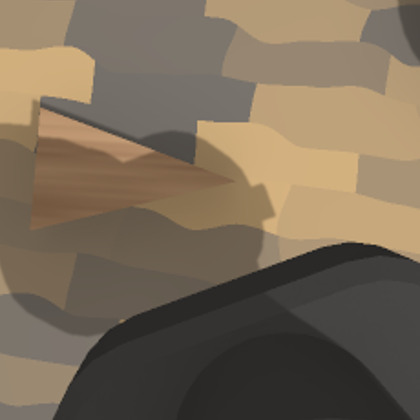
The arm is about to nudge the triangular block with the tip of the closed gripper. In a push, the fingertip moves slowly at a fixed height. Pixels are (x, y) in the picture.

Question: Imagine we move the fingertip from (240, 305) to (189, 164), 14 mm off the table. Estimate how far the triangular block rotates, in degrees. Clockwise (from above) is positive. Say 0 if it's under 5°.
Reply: -21
